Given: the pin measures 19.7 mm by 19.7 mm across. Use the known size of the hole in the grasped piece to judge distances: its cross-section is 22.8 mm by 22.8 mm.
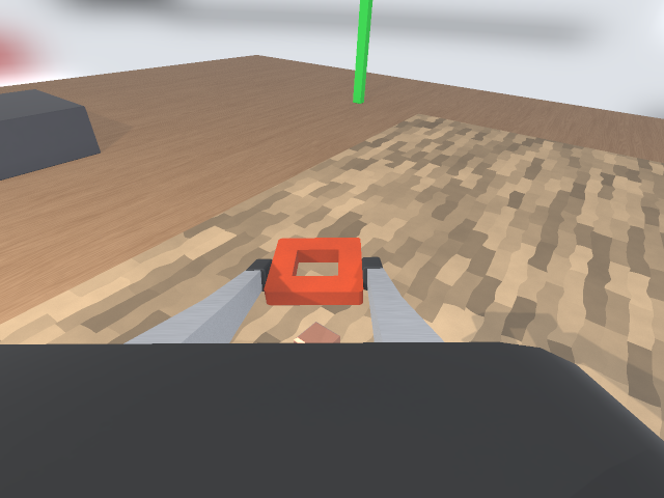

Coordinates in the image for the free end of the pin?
(316, 335)
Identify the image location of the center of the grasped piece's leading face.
(317, 275)
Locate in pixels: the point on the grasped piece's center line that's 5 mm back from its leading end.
(316, 267)
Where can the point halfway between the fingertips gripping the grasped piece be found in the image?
(317, 268)
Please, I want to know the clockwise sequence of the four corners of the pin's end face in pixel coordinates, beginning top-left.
(297, 337), (315, 322), (336, 334), (317, 350)
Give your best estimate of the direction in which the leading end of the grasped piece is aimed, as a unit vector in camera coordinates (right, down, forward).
[0.04, 0.83, 0.56]
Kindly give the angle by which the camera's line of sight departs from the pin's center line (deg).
44 degrees
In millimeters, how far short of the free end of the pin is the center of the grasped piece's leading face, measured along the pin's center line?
42.2 mm
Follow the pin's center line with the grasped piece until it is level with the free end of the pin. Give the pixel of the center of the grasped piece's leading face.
(321, 332)
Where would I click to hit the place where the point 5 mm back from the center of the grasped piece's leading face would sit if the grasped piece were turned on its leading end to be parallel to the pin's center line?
(317, 267)
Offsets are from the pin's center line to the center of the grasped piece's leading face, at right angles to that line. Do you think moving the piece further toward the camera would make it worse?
No
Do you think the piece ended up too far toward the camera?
No
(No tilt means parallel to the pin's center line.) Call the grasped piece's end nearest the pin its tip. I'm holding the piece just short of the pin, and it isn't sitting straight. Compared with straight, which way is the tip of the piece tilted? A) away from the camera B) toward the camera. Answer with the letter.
A
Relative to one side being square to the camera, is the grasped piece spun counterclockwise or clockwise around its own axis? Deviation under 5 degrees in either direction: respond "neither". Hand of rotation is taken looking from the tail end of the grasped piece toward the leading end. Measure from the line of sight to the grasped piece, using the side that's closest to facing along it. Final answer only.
Clockwise
